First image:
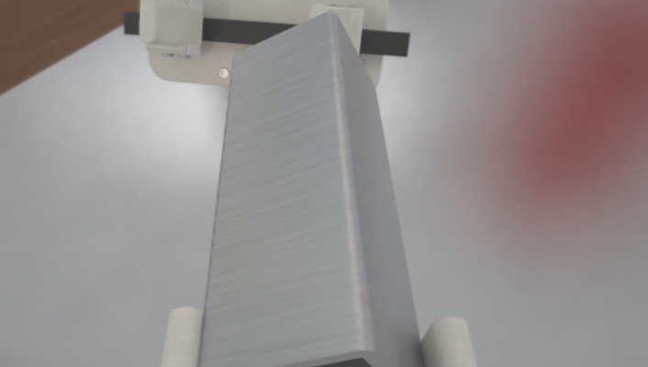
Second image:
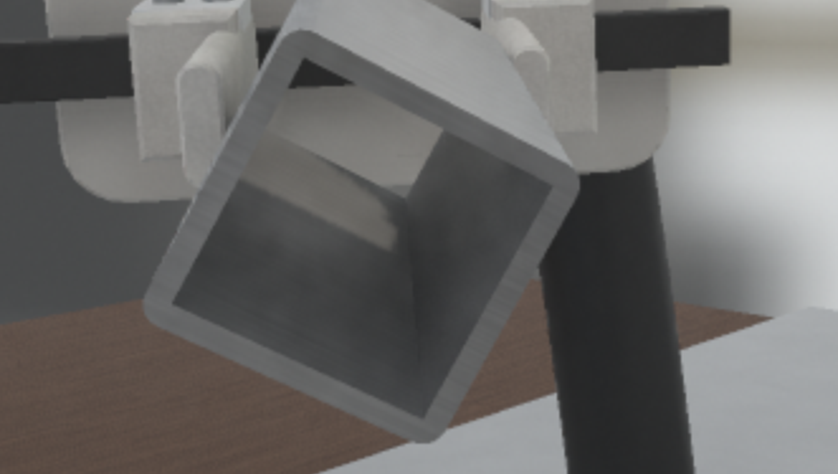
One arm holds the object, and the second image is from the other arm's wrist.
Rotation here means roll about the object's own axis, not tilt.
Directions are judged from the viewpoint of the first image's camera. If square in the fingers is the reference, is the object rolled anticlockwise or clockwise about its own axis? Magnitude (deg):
Anticlockwise, 31 deg
